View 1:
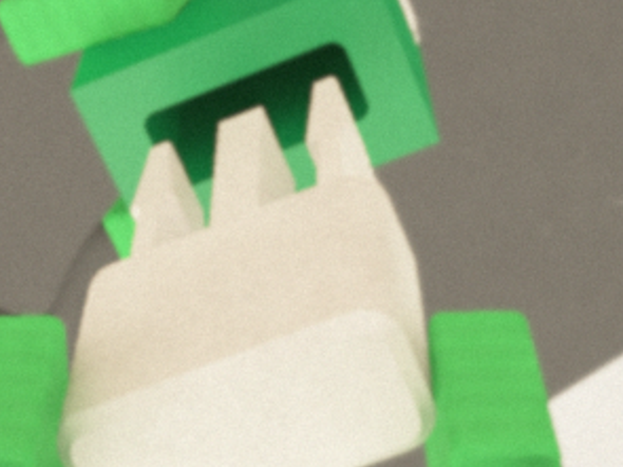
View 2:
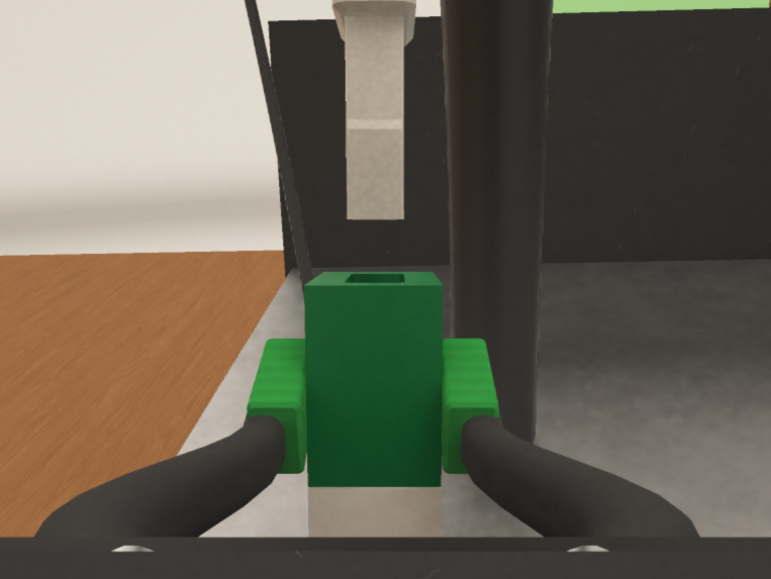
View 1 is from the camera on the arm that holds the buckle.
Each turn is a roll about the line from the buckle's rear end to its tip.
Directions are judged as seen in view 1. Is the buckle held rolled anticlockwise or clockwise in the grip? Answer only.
Anticlockwise
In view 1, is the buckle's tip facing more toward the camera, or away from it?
Away
